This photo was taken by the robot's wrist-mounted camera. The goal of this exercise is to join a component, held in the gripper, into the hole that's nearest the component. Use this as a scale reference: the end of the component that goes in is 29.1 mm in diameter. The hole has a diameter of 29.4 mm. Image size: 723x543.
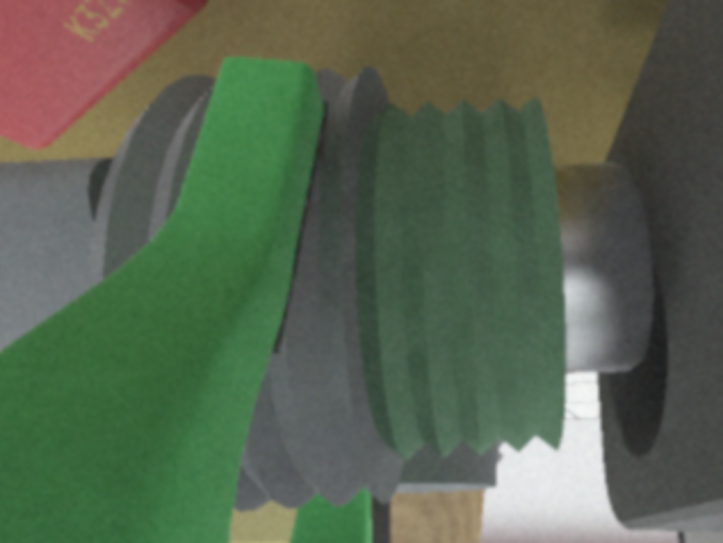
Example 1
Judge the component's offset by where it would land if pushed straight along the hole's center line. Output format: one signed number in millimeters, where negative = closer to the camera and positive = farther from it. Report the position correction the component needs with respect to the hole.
3
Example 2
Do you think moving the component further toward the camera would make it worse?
Yes
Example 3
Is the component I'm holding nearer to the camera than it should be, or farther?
It's nearer than it should be.
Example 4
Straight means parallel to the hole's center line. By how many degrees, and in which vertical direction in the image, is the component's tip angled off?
5° up
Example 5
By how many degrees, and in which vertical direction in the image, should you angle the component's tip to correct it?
5° down
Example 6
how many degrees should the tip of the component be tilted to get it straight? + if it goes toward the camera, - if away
-2°
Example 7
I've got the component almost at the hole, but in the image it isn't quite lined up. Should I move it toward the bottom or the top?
bottom
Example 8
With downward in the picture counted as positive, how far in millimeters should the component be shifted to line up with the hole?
+11 mm
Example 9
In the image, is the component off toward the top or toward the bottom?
Top
